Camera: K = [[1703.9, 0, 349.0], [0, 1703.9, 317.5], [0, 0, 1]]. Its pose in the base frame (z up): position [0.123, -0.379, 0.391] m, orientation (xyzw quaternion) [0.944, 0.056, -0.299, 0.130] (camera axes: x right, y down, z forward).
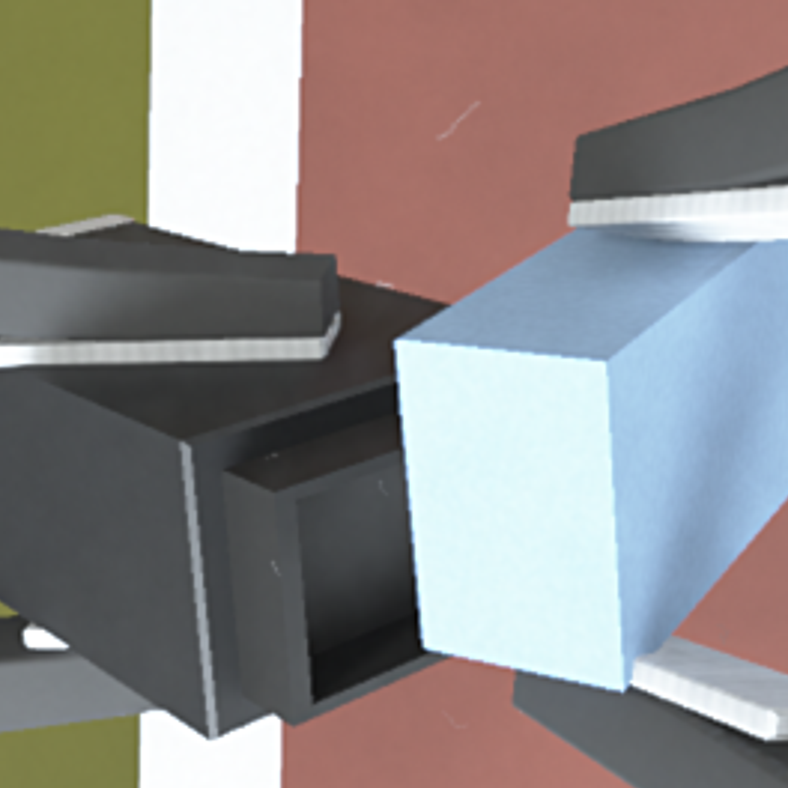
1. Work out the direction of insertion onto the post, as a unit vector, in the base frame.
[-0.96, -0.06, -0.28]
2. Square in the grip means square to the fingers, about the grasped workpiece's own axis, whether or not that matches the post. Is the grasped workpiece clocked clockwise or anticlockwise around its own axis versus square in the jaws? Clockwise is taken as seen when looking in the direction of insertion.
anticlockwise
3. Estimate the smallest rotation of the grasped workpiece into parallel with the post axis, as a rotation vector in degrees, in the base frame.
[2, -19, -2]
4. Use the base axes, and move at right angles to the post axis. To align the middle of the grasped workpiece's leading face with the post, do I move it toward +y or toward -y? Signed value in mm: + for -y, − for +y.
15.9
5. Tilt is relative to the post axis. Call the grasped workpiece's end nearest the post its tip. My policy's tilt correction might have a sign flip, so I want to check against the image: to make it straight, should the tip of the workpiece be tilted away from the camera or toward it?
The tip should be tilted away from the camera.
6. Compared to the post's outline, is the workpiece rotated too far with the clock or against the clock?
against
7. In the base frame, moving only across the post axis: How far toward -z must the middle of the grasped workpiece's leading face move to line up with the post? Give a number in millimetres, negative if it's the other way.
-2.3
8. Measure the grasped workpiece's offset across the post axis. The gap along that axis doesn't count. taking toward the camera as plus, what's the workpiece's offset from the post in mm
+5.4 mm
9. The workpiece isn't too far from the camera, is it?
No, it isn't.
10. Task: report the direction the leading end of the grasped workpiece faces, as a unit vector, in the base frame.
[-0.99, -0.09, 0.05]
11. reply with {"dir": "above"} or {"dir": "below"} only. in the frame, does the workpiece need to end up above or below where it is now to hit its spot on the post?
{"dir": "below"}
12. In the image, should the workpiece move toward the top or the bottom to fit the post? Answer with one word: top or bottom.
bottom
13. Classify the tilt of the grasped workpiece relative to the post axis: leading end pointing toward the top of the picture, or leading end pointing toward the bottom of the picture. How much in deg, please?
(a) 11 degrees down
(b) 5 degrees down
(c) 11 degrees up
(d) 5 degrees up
a
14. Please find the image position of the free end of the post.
(442, 549)
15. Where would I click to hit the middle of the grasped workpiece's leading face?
(524, 408)
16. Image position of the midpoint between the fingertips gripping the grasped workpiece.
(598, 425)
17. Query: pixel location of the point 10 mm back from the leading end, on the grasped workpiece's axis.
(625, 421)
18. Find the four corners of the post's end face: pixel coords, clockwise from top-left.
(273, 492), (578, 387), (584, 597), (293, 727)
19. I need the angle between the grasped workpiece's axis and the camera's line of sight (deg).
64
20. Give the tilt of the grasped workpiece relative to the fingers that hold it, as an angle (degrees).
35
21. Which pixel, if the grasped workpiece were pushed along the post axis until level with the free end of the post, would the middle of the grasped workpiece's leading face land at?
(460, 387)
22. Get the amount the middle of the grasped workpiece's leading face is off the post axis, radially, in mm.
16.1
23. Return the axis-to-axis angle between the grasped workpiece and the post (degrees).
19
